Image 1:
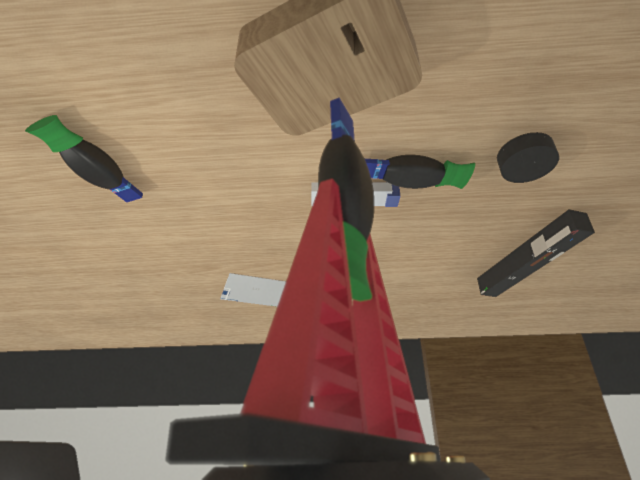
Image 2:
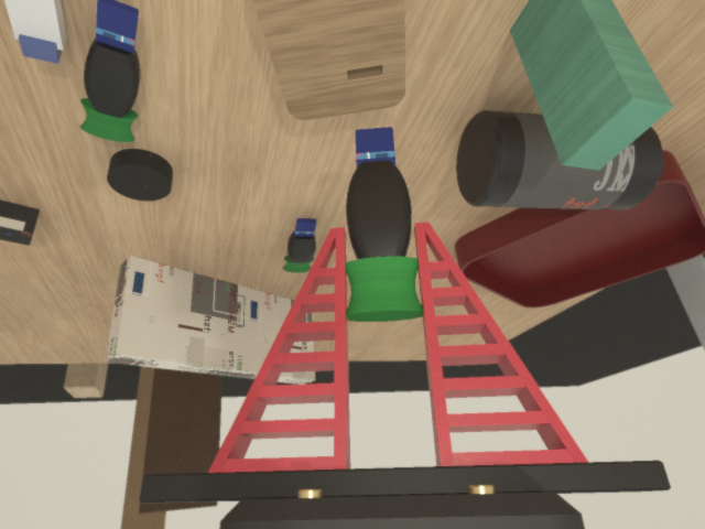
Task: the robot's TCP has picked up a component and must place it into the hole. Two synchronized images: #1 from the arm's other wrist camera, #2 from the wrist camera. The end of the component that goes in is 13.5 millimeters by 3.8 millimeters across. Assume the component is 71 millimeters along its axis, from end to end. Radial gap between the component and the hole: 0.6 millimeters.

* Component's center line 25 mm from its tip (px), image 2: (377, 187)
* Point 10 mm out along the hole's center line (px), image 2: (367, 90)
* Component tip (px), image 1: (341, 110)
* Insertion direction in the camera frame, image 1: [-0.01, -0.84, 0.54]

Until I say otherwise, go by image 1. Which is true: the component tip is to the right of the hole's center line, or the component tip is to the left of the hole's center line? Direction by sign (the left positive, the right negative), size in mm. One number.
6

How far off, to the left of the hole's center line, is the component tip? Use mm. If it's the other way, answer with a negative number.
6

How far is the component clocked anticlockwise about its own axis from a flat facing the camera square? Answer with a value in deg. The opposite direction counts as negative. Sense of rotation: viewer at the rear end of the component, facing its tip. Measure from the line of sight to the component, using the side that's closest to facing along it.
21
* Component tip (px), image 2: (374, 131)
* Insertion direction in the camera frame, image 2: [-0.09, -0.89, 0.46]
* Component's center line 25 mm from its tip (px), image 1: (345, 164)
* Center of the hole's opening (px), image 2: (365, 73)
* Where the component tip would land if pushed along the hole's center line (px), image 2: (363, 59)

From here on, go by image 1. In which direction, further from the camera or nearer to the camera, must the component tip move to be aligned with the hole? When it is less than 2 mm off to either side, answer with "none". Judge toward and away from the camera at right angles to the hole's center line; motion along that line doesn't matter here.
Nearer

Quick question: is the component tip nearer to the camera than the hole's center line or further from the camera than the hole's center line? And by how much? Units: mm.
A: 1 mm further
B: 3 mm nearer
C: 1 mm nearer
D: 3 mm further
D
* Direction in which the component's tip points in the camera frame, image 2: [-0.02, -0.88, 0.47]
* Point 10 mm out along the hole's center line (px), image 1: (354, 54)
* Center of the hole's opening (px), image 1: (353, 39)
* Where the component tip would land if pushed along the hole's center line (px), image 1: (338, 47)

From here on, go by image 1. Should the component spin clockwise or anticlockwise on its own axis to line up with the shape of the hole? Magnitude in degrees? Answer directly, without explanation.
2° anticlockwise
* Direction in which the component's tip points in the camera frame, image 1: [-0.02, -0.88, 0.47]

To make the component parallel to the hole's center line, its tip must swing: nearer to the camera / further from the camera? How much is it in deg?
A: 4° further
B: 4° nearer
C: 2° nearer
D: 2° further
A
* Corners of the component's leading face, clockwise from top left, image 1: (330, 100), (339, 97), (352, 119), (344, 122)
